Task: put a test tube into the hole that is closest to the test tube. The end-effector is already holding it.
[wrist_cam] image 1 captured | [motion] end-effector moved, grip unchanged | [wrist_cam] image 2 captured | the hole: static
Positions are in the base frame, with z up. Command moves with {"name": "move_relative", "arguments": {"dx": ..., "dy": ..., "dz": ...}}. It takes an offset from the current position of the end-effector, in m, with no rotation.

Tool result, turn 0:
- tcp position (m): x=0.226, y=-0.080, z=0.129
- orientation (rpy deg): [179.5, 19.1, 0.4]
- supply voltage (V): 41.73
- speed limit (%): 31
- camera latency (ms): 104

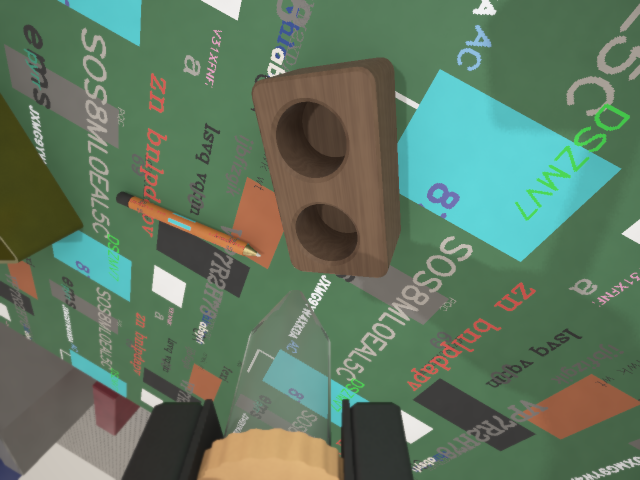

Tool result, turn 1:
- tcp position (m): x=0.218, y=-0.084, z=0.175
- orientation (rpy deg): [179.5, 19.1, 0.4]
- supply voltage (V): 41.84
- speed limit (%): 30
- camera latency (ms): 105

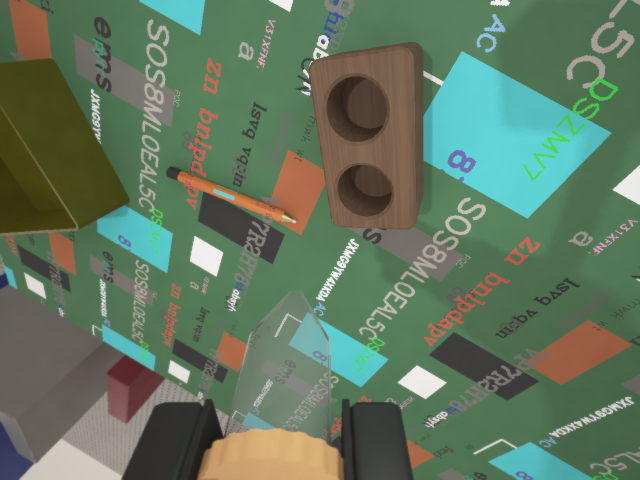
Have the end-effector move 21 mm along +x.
{"name": "move_relative", "arguments": {"dx": 0.021, "dy": 0.000, "dz": 0.000}}

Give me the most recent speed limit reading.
30%
